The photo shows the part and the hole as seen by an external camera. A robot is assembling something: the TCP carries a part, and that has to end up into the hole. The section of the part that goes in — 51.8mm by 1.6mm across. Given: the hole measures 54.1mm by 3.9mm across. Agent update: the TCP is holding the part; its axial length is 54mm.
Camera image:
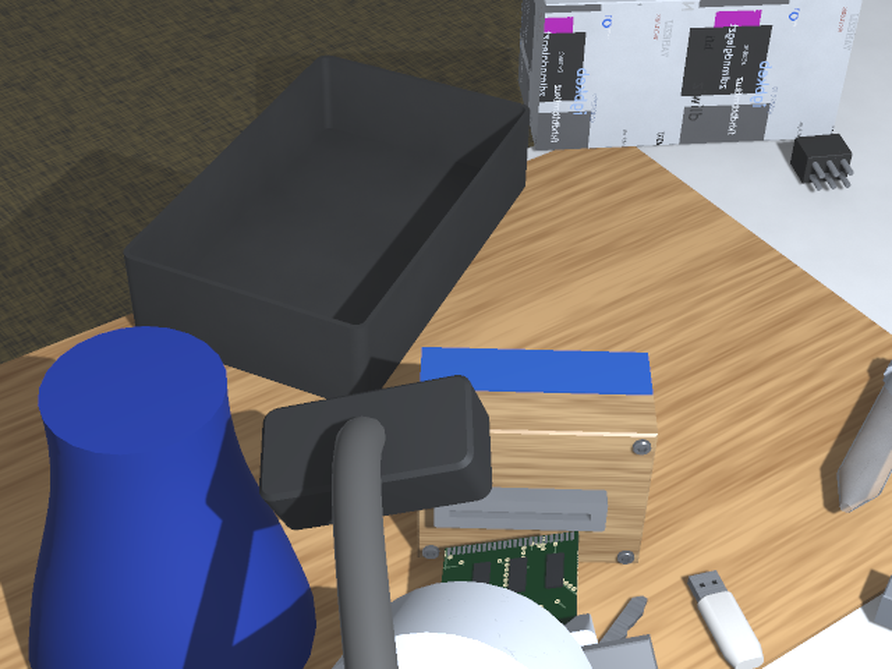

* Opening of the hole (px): (520, 515)
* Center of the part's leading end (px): (511, 540)
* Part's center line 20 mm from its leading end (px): (508, 584)
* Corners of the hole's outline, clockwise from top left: (449, 510), (591, 514), (590, 520), (449, 517)
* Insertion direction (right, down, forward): [0.02, -0.66, 0.75]
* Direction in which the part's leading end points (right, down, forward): [0.09, -0.70, 0.71]
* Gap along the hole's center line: 14.8 mm
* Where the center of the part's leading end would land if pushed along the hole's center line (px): (510, 510)
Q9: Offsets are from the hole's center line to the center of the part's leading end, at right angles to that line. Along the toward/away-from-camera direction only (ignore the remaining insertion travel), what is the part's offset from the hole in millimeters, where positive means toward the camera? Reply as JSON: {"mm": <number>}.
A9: {"mm": 2.8}
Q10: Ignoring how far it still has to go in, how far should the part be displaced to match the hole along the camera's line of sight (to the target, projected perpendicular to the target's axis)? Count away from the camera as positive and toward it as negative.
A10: +2.8 mm
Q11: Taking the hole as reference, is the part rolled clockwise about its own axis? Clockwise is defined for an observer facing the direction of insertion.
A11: No
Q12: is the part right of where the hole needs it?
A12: no
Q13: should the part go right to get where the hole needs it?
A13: yes
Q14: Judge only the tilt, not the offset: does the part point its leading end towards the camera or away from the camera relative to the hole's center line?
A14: Towards
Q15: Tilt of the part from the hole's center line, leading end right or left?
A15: Right
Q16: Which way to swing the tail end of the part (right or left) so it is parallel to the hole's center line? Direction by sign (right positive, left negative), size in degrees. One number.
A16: 4
